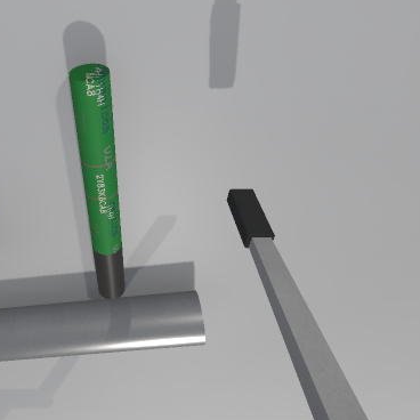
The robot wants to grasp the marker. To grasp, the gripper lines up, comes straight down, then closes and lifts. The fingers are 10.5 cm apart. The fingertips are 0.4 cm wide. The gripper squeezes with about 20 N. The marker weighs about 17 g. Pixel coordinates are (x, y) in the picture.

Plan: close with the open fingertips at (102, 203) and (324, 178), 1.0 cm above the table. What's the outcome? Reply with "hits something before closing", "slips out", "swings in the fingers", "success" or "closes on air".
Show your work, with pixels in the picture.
Way in: a finger hits the marker at (102, 215).
Answer: hits something before closing
